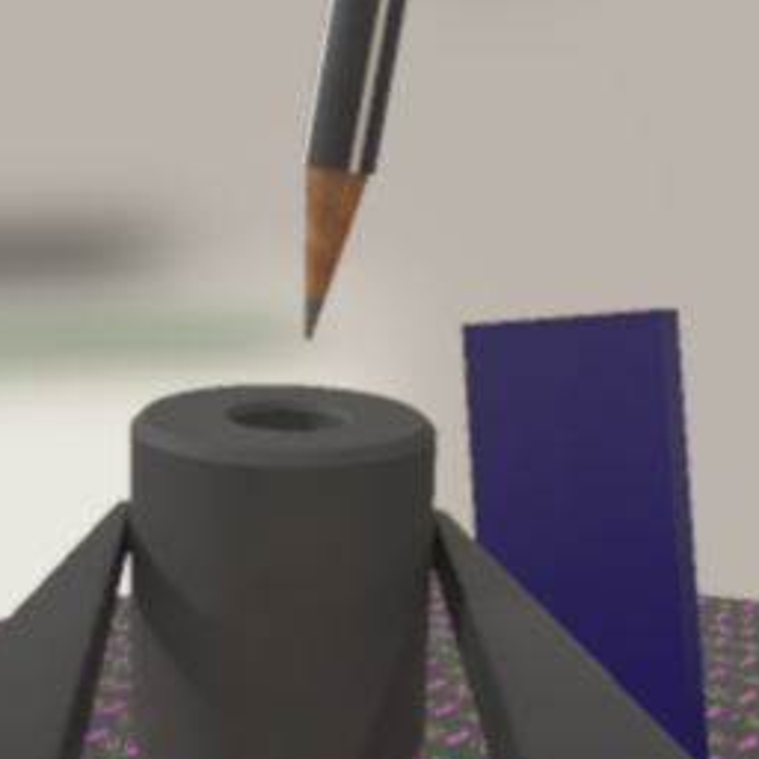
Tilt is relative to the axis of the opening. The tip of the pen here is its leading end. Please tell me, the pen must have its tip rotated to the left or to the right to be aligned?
To the right.

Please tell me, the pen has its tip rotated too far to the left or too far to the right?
Too far to the left.

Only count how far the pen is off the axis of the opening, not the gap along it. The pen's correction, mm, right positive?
-2.5 mm

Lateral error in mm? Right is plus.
2.5 mm
